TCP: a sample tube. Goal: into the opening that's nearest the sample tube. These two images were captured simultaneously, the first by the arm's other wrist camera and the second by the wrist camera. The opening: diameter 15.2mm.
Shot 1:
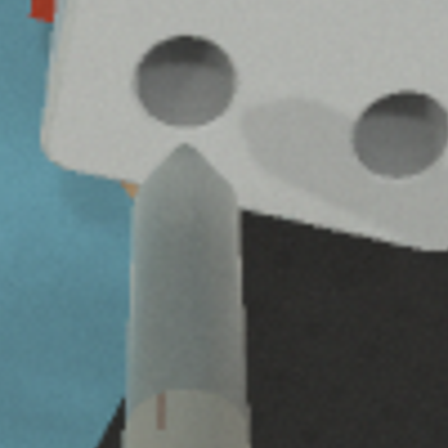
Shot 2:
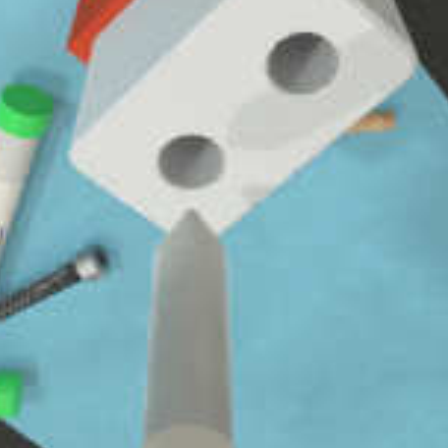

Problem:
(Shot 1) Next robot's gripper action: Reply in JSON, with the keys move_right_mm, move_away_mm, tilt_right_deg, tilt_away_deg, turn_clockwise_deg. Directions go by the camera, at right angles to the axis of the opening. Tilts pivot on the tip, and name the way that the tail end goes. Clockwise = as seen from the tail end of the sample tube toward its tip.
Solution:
{"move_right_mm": 0.1, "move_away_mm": -0.1, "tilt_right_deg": 0, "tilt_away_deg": 0, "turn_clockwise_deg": 0}
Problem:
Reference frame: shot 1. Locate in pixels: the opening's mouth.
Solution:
(185, 86)
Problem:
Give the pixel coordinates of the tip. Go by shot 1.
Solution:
(185, 155)
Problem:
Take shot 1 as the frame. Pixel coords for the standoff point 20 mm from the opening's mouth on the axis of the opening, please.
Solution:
(186, 162)
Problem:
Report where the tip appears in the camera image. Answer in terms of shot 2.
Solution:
(191, 216)
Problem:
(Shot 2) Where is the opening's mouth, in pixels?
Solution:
(192, 164)
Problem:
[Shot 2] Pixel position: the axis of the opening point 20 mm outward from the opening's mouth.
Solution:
(191, 222)
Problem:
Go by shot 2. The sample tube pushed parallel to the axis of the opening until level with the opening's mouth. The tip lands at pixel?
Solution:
(192, 164)
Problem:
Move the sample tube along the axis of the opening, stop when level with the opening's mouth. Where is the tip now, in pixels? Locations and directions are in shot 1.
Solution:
(185, 87)
